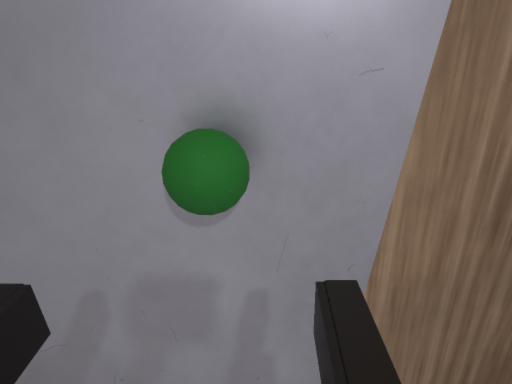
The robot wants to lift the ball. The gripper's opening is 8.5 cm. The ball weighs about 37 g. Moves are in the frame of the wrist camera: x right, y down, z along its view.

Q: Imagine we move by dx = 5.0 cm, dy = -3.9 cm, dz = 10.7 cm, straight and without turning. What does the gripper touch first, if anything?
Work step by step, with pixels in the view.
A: Path of the gripper's tip: (175, 308) to (295, 186)
Height above the table: 12.2 cm to 0.7 cm
After 8.2 cm, a finger hits the ball at (186, 196).
Answer: The ball
